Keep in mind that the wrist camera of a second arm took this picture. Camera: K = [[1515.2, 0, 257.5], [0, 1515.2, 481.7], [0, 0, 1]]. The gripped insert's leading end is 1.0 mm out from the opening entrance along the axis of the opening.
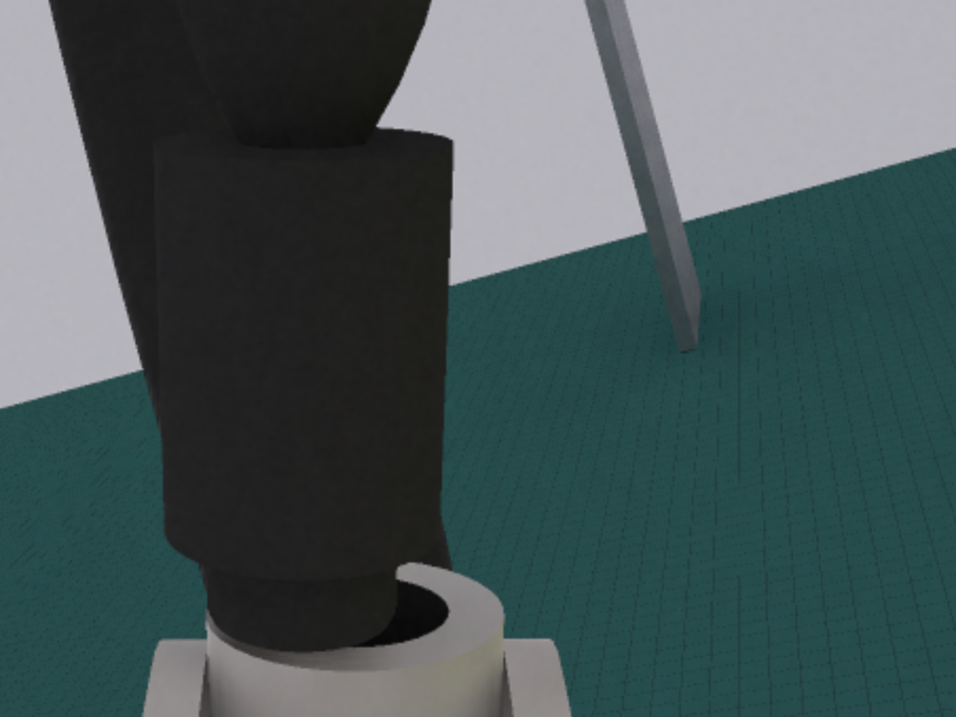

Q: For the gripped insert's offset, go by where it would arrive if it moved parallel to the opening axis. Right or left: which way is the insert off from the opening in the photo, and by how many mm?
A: Left, 3.9 mm

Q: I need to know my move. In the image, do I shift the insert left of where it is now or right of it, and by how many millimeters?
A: Right of it, 3.9 mm

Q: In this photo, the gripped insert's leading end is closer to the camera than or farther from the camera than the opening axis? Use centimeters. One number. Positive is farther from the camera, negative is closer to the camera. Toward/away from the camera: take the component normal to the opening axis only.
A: -0.29

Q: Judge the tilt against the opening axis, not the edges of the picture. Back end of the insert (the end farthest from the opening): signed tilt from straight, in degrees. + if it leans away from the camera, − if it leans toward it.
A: -1.9°

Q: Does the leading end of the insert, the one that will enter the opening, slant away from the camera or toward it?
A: away

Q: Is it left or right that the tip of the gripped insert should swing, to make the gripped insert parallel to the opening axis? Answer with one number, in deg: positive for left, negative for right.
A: -1.3

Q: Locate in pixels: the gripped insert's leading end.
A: (301, 613)

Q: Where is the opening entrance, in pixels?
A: (354, 609)

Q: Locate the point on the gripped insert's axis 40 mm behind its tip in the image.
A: (303, 38)

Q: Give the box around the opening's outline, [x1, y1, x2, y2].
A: [260, 576, 448, 647]

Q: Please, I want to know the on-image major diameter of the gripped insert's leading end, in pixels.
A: 178 px

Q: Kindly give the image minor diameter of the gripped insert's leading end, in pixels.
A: 73 px

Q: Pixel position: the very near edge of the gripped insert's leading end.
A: (300, 652)

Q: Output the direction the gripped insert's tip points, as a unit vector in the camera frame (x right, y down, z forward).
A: [0.01, 0.94, 0.33]

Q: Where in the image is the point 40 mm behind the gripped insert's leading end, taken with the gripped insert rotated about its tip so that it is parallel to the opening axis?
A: (289, 38)

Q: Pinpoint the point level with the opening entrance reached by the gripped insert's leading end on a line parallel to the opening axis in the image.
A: (301, 625)

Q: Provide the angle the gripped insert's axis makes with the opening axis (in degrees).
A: 2.3 deg
